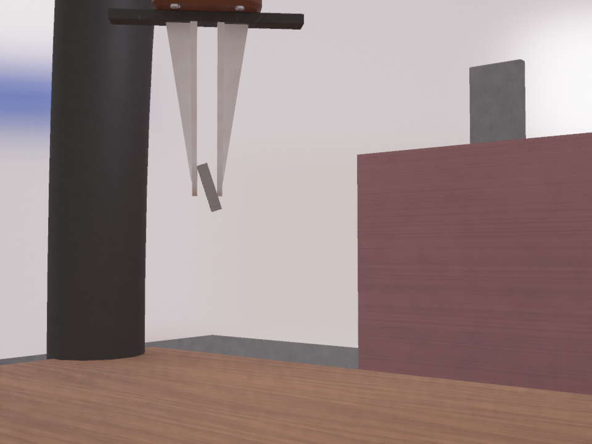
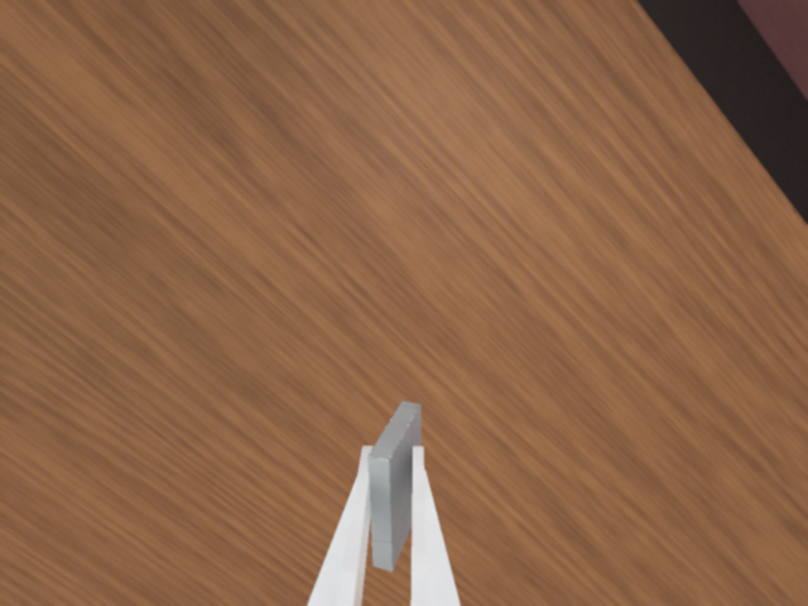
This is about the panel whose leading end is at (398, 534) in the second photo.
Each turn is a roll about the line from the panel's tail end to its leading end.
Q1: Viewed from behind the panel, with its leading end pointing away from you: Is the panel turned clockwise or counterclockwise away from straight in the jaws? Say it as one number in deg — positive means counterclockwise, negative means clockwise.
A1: -18
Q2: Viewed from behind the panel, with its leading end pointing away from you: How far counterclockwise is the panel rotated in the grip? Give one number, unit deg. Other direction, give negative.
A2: -18
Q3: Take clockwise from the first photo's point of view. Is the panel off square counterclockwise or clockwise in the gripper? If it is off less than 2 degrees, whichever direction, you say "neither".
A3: Counterclockwise
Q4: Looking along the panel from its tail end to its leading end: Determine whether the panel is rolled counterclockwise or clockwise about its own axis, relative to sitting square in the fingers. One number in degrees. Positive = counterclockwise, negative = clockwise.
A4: -18
